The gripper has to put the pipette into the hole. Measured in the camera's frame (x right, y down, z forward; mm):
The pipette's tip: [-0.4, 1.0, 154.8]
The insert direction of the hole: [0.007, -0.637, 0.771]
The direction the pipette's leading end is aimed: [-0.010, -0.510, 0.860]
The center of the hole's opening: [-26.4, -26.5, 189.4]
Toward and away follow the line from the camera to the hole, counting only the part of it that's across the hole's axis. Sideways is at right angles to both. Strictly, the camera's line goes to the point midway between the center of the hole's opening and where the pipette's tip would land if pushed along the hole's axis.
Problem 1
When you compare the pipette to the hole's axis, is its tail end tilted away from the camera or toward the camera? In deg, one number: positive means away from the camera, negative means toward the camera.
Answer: -8.9
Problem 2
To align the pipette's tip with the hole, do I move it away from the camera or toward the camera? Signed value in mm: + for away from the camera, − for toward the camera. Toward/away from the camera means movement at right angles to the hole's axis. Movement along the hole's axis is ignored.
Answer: 4.5
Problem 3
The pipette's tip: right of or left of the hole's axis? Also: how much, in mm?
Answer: 25.9 mm right
